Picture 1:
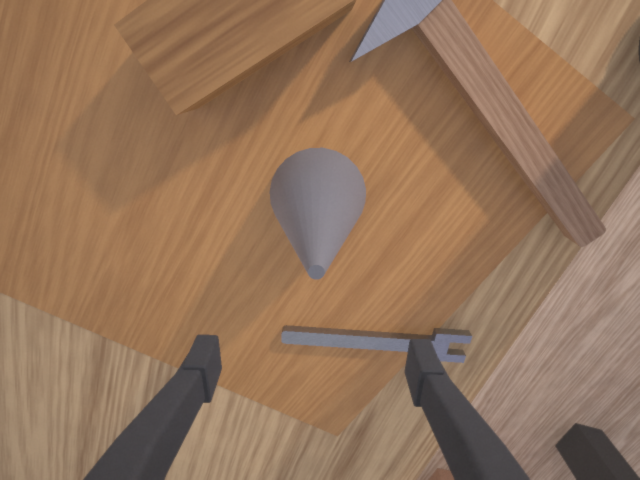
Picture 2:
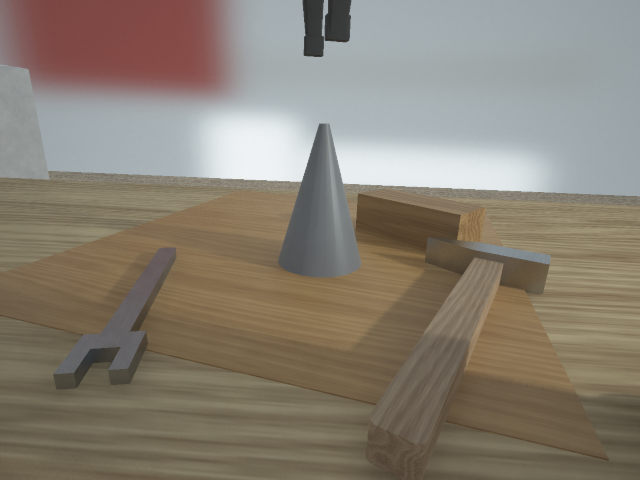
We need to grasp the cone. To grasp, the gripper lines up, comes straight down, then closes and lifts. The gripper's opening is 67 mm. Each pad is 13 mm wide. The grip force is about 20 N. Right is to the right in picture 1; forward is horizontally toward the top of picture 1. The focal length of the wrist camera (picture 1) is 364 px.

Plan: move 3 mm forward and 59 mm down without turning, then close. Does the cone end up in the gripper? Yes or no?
Yes

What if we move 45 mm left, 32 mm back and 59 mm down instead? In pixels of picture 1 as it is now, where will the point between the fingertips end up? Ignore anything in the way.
(234, 322)

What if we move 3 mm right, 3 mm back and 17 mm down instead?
(323, 331)

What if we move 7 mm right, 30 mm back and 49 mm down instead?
(329, 332)

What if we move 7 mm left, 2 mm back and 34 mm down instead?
(300, 304)

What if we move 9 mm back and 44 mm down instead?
(315, 304)

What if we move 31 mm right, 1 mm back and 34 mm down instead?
(384, 301)

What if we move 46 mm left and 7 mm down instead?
(193, 340)

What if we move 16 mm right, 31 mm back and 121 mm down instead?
(339, 265)
